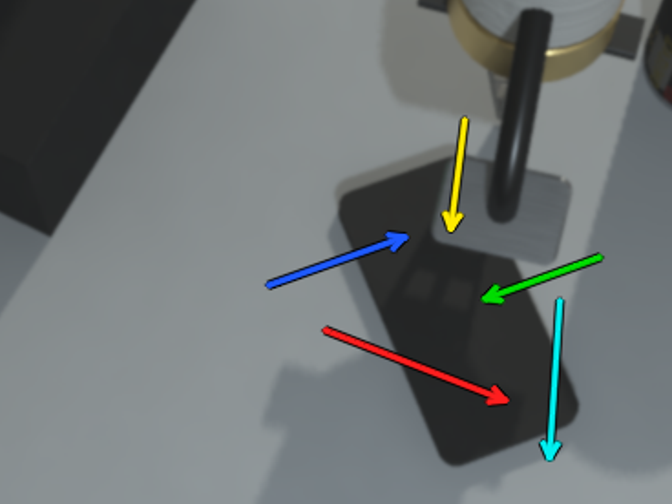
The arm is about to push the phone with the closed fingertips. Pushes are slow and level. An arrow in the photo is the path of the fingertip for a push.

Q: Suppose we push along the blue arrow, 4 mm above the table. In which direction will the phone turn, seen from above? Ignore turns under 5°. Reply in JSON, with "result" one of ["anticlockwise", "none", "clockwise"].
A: {"result": "clockwise"}
